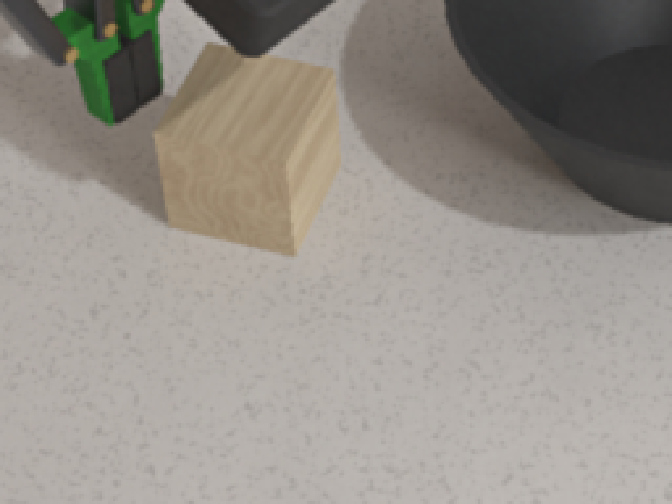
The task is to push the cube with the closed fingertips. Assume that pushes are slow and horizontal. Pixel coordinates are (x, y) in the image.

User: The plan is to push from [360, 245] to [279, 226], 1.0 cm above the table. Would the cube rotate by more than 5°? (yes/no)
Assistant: yes
